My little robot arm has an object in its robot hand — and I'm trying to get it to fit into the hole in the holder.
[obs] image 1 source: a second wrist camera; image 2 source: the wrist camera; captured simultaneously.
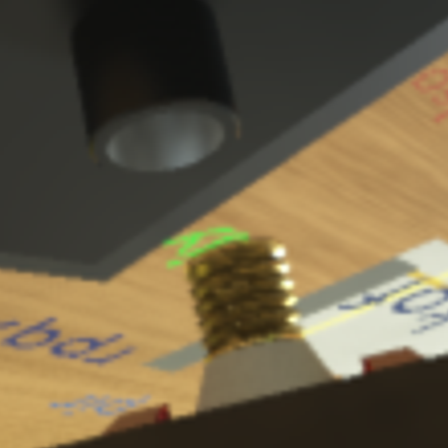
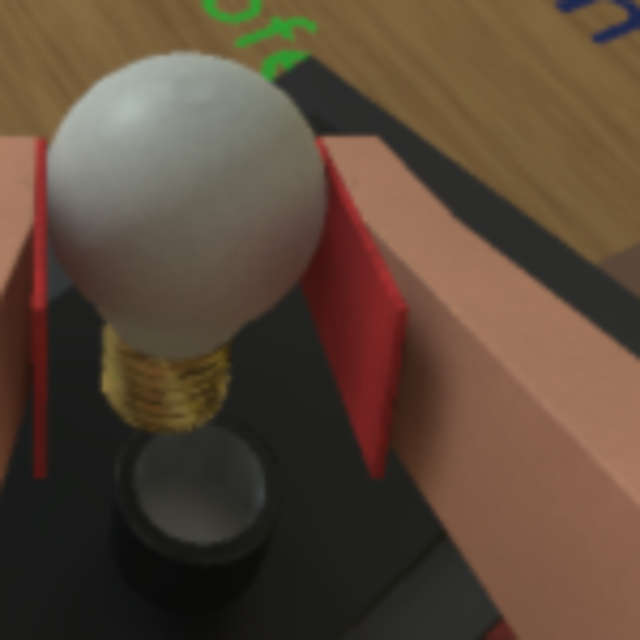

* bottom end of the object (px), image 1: (233, 254)
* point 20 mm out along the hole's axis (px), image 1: (198, 301)
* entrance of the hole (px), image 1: (166, 142)
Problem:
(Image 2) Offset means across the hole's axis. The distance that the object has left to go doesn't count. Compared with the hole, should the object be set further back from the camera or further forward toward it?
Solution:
Further forward
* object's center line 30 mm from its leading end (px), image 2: (186, 159)
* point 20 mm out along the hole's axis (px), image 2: (220, 386)
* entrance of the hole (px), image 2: (199, 481)
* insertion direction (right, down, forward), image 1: [-0.21, -0.92, 0.33]
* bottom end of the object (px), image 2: (163, 386)
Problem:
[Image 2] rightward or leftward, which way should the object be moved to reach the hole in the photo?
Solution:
rightward
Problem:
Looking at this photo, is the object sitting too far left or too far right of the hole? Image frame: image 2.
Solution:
It's sitting too far left.
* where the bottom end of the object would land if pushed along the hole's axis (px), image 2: (153, 452)
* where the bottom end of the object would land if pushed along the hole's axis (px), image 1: (209, 146)
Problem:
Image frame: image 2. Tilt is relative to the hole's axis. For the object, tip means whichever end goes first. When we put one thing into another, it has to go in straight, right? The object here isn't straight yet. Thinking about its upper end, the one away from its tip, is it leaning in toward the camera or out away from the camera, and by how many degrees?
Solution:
Out away from the camera, 6 degrees.
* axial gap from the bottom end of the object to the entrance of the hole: 14.1 mm
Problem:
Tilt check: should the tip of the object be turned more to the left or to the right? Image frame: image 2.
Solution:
left
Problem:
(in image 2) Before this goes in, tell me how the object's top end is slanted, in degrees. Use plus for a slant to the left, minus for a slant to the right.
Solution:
+2°
